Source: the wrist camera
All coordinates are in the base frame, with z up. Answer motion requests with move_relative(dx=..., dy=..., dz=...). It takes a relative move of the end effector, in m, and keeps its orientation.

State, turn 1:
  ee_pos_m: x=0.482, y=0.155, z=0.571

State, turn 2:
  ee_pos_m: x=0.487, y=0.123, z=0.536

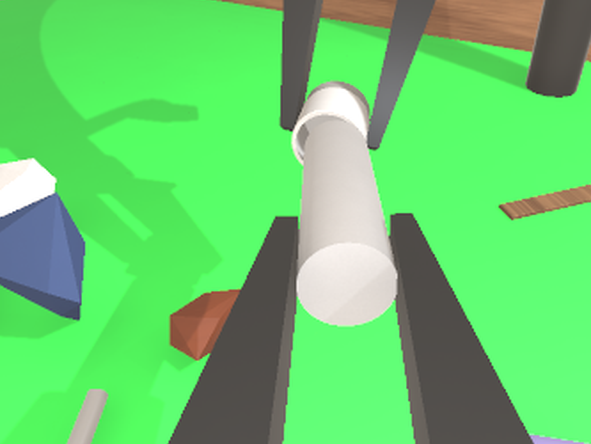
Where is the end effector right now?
x=0.487, y=0.123, z=0.536

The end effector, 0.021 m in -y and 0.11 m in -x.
move_relative(dx=-0.110, dy=-0.021, dz=0.000)
